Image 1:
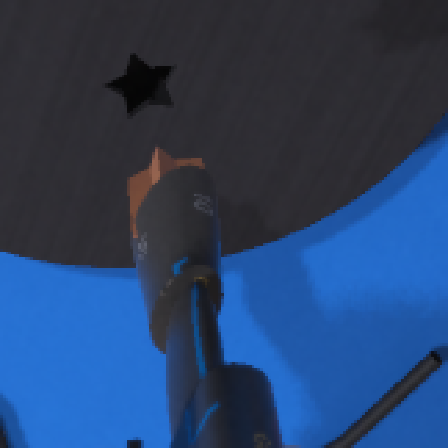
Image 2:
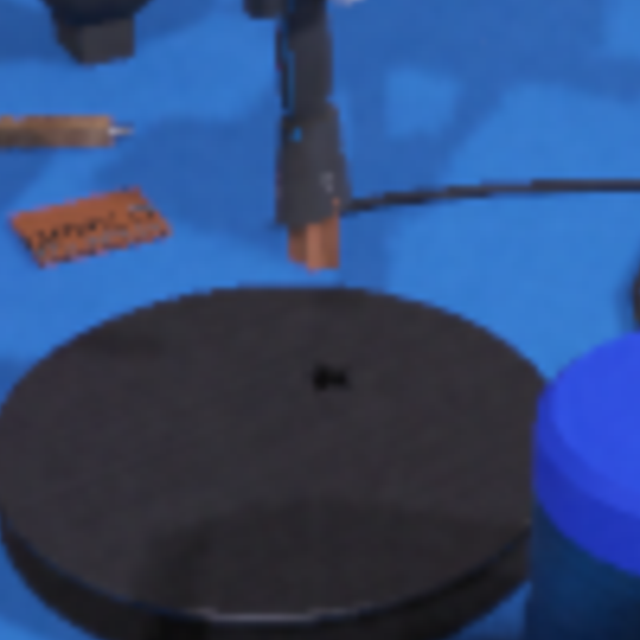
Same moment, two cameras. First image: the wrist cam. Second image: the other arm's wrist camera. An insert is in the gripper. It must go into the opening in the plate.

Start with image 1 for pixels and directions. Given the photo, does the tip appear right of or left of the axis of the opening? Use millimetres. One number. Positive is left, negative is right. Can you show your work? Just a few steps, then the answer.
Tip at (168,177), opening at (143,85)
Gap along the axis ≈ 23.4 mm
Pushed straight in, it lands at (153,85)
Its miss has a component of 10.9 px right
Scale that way ≈ 7.38 px/mm
Offset = 10.9 / 7.38 = 1.5 mm
Answer: -1.5
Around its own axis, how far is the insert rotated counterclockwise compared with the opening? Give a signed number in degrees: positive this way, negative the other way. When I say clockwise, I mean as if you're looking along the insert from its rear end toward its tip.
2
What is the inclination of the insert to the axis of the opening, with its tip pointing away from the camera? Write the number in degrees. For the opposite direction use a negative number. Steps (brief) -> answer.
If it were straight, the insert would be seen about 33° from end-on
It's seen about 29° from end-on
Its rear end leans 33 - 29 = 4° towards the camera, so its tip points away from the camera
Answer: 4
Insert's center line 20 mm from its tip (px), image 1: (180,268)
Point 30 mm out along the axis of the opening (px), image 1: (159,209)
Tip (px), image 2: (317,260)
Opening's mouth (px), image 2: (327,376)
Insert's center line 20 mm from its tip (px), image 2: (311,159)
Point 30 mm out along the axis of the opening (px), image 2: (323,228)
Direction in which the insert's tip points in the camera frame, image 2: [0.03, 0.90, 0.44]
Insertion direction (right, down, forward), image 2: [0.01, 0.93, 0.37]
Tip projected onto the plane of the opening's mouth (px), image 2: (320,374)
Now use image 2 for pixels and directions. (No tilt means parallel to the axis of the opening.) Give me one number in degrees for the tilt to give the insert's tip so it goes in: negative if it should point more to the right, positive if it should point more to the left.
+2°
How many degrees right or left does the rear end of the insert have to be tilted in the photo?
2° right.
